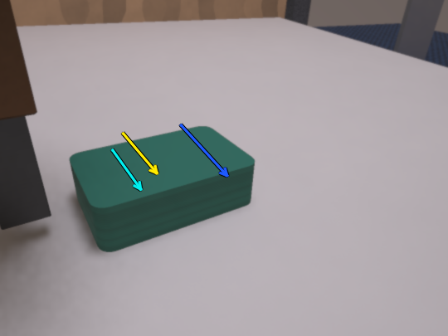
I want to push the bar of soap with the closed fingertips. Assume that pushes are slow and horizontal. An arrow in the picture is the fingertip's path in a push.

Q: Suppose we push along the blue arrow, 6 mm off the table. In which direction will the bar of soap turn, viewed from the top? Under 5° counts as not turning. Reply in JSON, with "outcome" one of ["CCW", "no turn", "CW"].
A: {"outcome": "CW"}
